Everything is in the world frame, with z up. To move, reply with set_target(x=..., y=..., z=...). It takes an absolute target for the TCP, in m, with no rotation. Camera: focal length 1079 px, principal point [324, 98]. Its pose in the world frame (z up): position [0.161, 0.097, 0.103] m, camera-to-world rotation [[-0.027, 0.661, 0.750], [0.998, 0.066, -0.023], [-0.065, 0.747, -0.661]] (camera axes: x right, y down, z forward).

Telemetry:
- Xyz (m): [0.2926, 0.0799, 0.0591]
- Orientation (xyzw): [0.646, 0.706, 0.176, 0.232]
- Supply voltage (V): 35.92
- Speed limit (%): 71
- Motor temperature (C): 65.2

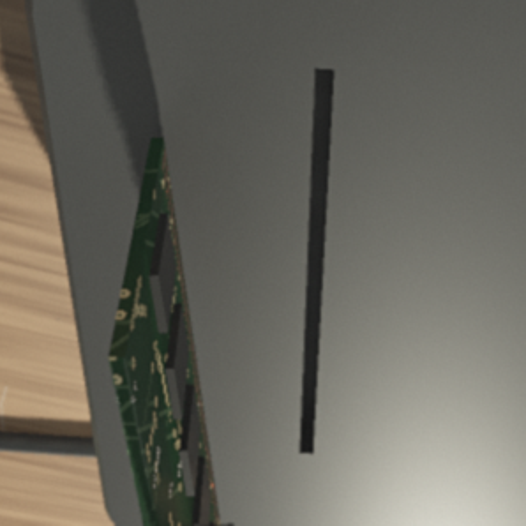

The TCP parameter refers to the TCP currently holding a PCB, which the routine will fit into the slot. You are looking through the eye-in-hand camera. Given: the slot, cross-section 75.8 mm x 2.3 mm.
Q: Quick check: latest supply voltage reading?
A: 35.92 V

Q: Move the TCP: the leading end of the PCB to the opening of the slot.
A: set_target(x=0.2834, y=0.0964, z=0.0526)
